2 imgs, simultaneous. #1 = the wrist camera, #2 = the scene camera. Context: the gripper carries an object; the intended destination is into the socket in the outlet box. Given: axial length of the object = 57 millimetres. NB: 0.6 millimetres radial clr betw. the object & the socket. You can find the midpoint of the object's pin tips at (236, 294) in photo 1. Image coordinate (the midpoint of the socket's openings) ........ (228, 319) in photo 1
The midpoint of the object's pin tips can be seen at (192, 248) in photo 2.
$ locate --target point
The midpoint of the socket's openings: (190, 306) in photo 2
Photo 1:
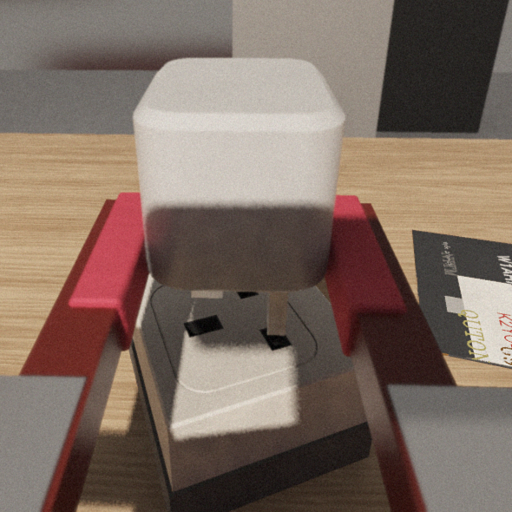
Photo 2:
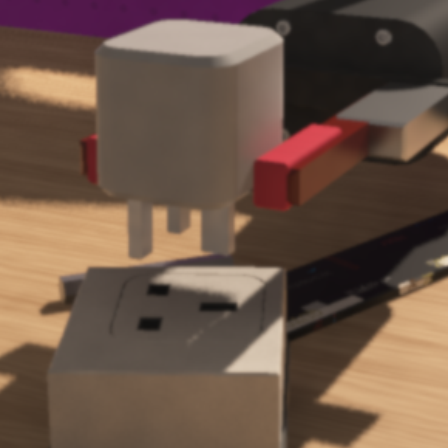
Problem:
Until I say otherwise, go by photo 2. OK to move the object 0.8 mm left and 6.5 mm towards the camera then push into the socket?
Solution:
No. Swing the object's top 2° towards the camera, pivoting on its lower end. Roll it 22° counterclockwise, as seen from its top. Then make that move, and guide it straight in.
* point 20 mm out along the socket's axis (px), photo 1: (228, 261)
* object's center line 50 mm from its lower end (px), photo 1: (238, 112)
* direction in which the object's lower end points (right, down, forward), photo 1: [0.00, 0.89, 0.46]
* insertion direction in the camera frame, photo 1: [0.01, 0.90, 0.43]
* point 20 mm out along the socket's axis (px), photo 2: (188, 235)
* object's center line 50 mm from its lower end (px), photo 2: (191, 63)
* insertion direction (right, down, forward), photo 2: [0.00, 0.95, 0.30]
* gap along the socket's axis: 13.9 mm
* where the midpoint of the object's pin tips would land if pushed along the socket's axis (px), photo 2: (193, 296)
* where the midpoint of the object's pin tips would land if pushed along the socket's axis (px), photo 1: (236, 335)
